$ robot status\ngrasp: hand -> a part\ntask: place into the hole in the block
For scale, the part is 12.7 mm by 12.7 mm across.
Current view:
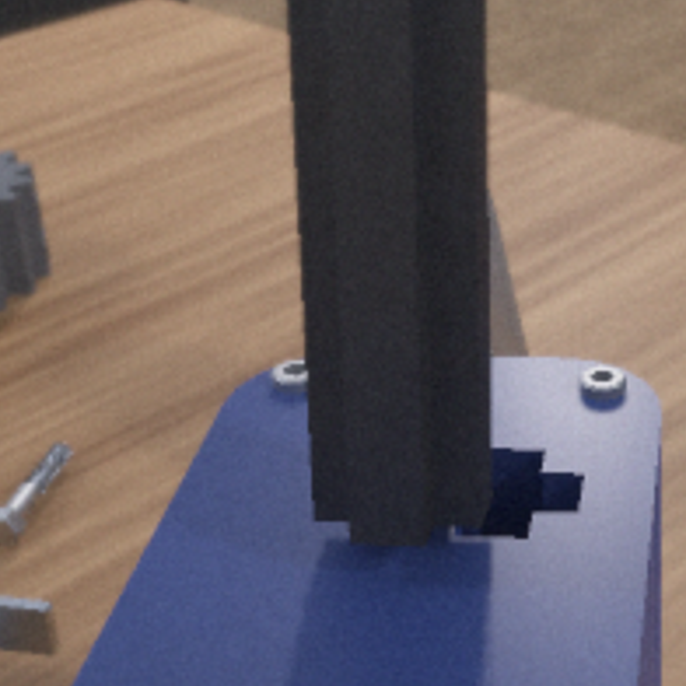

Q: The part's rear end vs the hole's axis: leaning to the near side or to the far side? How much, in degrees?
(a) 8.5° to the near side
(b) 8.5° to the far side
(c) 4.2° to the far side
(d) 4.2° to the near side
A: b
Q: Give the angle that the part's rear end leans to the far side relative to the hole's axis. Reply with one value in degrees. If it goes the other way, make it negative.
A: 8.5
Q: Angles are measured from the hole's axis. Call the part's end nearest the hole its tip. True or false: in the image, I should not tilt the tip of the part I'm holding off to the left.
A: True
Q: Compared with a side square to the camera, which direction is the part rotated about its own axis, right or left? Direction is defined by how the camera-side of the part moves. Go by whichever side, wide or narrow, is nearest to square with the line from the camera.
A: Left
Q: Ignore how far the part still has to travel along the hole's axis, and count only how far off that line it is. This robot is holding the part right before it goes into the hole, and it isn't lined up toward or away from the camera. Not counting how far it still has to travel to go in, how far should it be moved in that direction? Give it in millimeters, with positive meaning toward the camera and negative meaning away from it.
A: -4.7 mm
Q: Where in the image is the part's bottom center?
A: [404, 508]
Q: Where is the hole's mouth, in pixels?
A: [501, 491]
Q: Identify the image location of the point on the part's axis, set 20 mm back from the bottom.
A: [396, 260]
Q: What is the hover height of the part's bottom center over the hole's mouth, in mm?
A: 2.3 mm
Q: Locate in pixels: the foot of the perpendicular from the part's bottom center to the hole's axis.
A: [500, 467]
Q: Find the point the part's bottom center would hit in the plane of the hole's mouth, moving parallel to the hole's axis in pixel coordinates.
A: [406, 532]
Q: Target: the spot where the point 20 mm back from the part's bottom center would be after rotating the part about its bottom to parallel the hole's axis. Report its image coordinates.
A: [384, 275]
